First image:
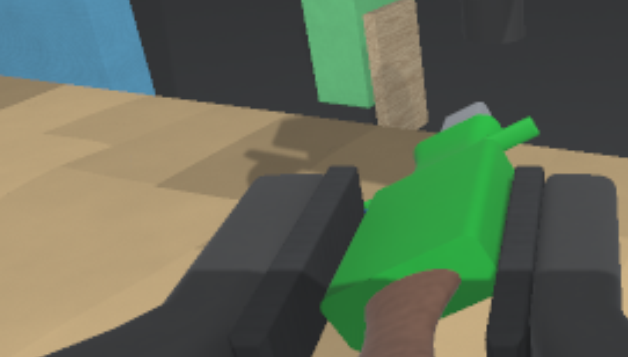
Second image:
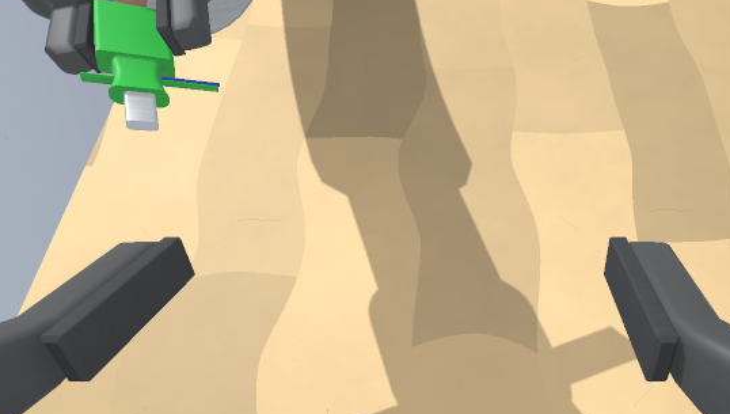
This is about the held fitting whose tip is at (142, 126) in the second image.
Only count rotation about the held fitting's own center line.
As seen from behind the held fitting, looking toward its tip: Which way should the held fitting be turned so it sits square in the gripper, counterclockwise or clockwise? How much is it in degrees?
26° clockwise

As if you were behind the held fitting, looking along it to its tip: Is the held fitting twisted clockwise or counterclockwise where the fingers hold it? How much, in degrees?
26° counterclockwise

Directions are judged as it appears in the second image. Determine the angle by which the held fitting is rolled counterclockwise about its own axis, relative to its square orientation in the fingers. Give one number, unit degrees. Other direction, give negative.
-26

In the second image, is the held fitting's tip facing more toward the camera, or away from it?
toward
